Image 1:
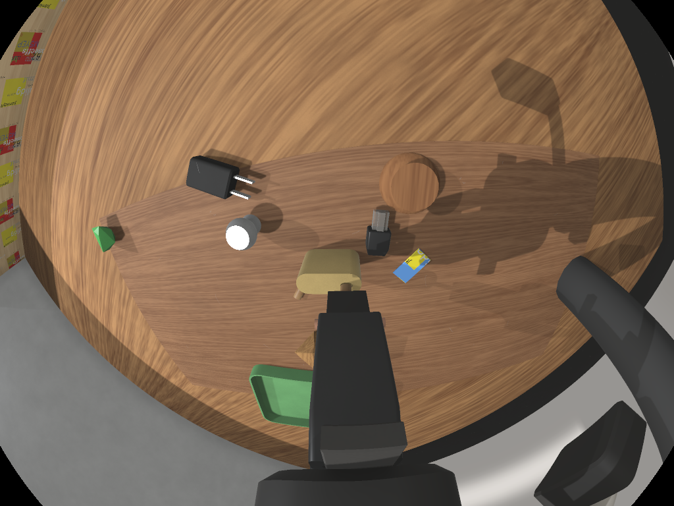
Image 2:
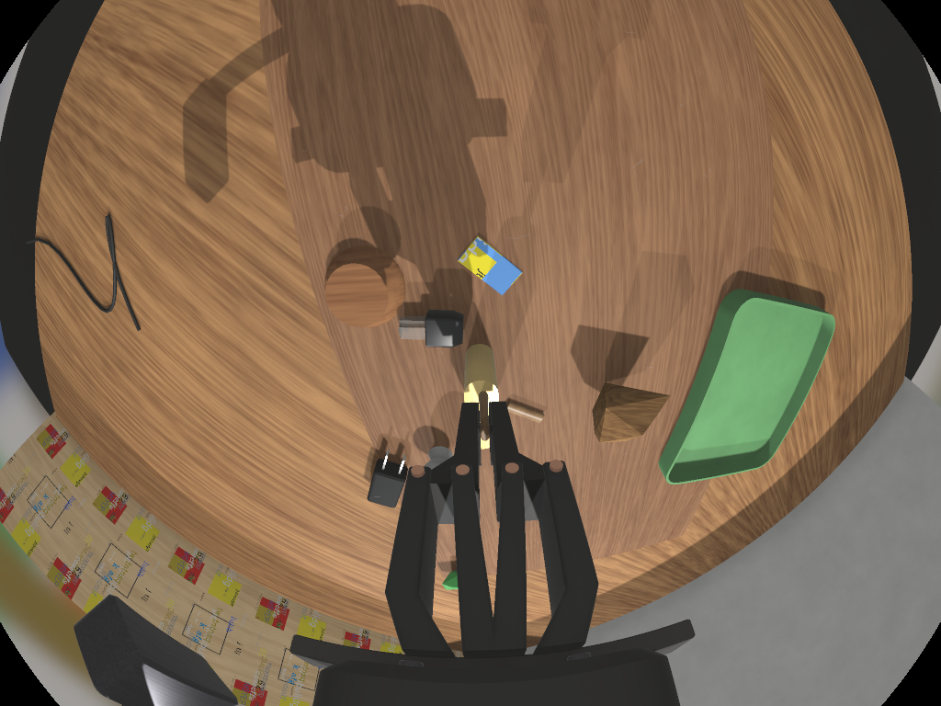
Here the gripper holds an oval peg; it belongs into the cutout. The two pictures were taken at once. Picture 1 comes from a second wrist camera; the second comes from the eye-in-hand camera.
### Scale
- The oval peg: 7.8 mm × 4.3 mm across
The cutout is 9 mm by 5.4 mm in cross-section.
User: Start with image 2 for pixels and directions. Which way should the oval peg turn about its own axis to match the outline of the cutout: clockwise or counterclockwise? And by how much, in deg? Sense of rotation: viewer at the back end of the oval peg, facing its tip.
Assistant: 0 deg
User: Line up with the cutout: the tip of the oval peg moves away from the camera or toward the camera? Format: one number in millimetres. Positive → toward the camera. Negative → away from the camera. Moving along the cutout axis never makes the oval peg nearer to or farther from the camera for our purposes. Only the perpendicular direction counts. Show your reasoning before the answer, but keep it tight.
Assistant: Image 2: tip at [483, 398], cutout at [483, 398]
Image 1: tip at [345, 285], cutout at [346, 285]
Let g be the gap along the axis, d the offset away from image 2's camera, and s the offset to the right in image 2
s ≈ 0.0 mm
In image 2 it looks 0.4 mm out along the axis: 0.59 g + 0.81 d = 0.4
In image 1 it looks -0.4 mm across the axis (right is positive): -1.0 d + 0.03 s = -0.4
Solving: g = 0.1 mm, d = 0.4 mm
So: 0.4
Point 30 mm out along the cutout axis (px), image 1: [346, 312]
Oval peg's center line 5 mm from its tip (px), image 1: [345, 289]
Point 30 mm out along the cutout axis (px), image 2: [485, 437]
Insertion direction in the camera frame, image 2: [0.00, -0.47, 0.88]
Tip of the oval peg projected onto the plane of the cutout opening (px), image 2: [483, 398]
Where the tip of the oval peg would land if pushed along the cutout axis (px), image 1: [346, 285]
